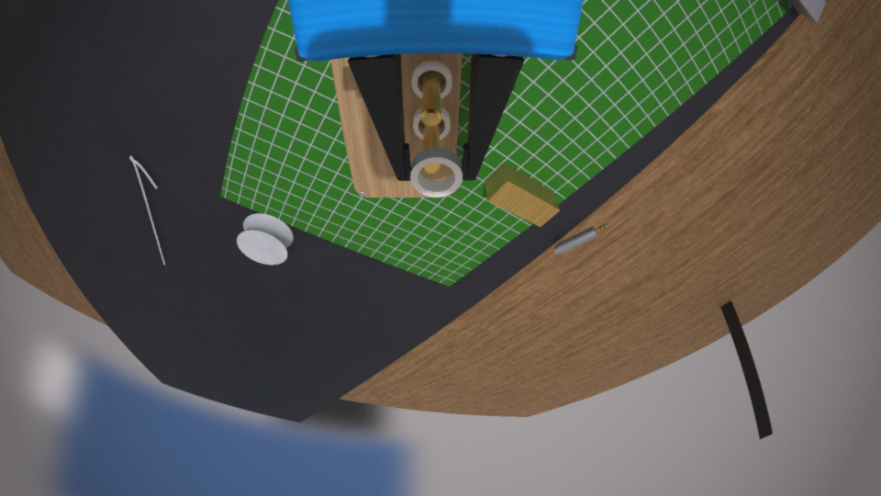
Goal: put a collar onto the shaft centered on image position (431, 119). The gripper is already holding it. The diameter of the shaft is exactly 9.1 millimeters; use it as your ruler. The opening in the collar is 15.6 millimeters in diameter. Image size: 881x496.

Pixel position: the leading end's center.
(436, 167)
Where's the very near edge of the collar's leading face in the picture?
(436, 146)
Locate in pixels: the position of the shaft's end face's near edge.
(431, 112)
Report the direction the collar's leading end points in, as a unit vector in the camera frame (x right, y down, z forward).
[-0.01, -0.79, 0.62]
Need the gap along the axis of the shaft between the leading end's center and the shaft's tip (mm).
15.8 mm
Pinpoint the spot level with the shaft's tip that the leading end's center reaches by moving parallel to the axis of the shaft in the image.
(436, 146)
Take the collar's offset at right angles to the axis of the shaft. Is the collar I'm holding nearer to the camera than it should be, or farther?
It's farther than it should be.
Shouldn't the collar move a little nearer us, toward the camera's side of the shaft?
Yes
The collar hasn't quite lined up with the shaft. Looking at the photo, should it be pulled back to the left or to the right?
It should be pulled back to the left.
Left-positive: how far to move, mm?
2.4 mm
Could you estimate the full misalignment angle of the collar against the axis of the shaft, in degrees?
0°
